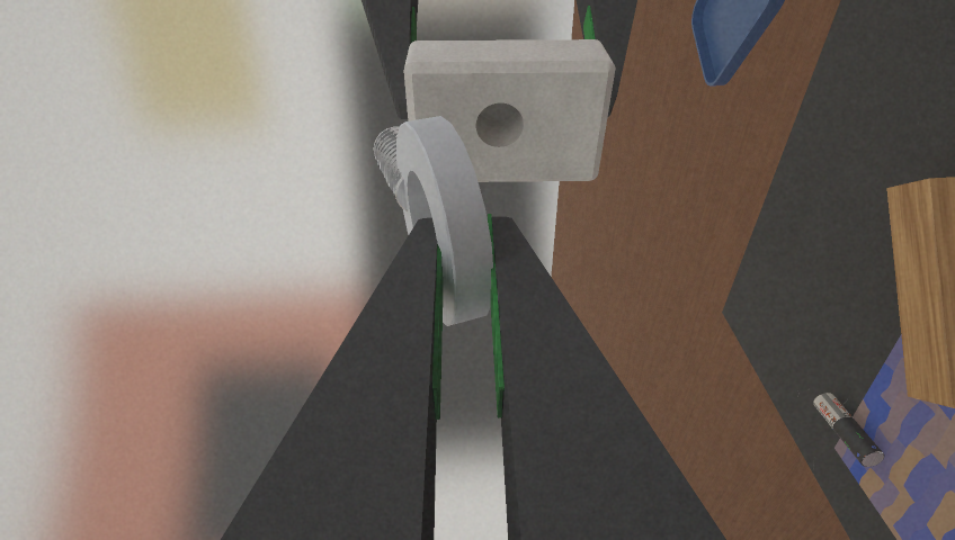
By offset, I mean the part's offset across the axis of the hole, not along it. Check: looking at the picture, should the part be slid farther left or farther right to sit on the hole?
Farther right

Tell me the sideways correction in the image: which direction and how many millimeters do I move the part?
Right, 22.7 mm

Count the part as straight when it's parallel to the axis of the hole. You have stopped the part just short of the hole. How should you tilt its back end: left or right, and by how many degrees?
Left, 19°

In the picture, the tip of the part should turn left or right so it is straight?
right

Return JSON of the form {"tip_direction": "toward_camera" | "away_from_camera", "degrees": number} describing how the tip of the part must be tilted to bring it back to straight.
{"tip_direction": "toward_camera", "degrees": 5}

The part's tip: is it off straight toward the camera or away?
Away, by 5°.
